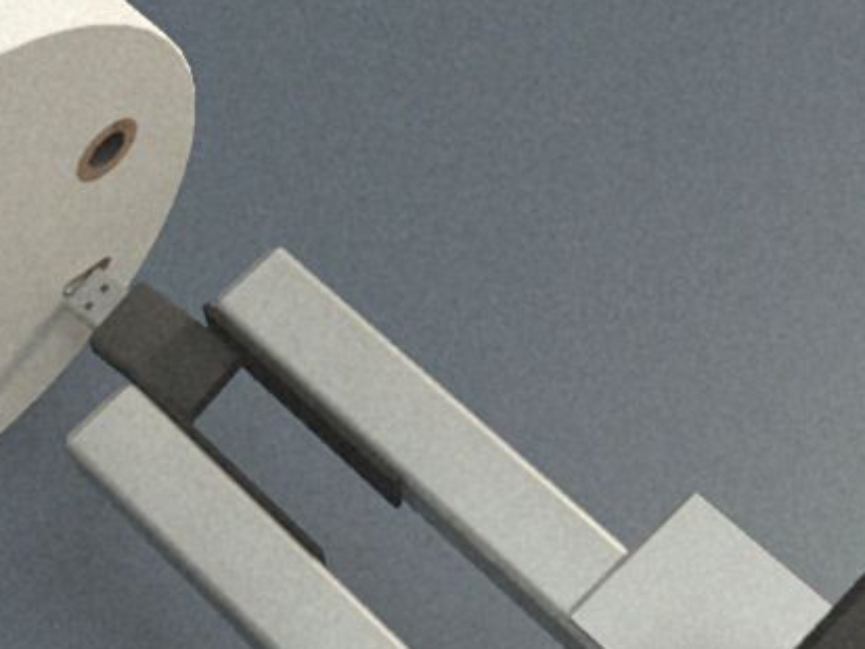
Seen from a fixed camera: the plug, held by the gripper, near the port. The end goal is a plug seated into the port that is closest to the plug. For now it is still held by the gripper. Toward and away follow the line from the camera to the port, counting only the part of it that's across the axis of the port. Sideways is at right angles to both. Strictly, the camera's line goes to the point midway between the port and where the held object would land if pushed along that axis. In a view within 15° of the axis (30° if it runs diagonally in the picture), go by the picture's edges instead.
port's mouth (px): [86, 276]
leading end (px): [80, 287]
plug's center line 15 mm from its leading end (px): [156, 346]
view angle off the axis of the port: 67°

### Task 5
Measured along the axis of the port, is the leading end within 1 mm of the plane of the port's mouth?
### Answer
yes
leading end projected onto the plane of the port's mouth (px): [78, 285]

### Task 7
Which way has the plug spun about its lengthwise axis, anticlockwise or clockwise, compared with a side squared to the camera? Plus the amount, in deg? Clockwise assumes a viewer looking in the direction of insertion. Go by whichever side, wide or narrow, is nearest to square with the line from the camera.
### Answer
13° clockwise

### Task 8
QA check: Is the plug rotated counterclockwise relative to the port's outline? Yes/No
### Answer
Yes

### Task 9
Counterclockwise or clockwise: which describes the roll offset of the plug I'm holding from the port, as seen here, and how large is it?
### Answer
Counterclockwise, 19°.

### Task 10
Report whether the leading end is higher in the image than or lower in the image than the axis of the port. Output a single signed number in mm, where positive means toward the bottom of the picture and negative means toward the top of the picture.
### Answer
+2

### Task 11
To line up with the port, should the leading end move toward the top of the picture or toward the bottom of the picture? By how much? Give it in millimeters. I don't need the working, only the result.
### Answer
2 mm up

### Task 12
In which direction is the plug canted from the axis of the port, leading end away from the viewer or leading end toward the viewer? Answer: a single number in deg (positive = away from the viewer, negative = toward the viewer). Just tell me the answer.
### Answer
-4

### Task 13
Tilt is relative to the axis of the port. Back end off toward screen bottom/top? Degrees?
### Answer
Toward screen top, 5°

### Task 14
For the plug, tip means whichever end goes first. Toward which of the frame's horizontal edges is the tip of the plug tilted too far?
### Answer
Toward the bottom edge
